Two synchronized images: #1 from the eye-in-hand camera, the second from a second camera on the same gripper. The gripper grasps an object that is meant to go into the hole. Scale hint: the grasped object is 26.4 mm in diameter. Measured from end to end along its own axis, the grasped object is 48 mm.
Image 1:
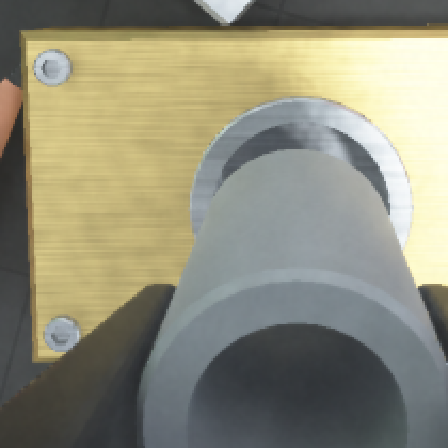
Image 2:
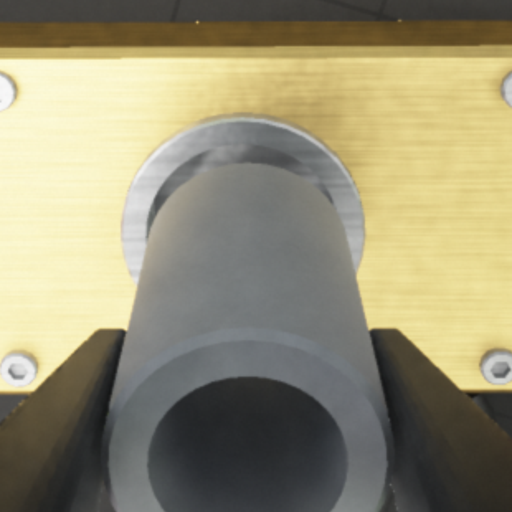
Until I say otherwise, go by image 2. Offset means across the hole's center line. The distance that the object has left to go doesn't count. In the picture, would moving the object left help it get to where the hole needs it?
Yes

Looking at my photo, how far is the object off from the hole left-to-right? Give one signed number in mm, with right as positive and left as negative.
+0.7 mm

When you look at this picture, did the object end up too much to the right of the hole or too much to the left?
right

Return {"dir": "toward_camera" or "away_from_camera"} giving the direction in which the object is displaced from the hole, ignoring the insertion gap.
{"dir": "toward_camera"}
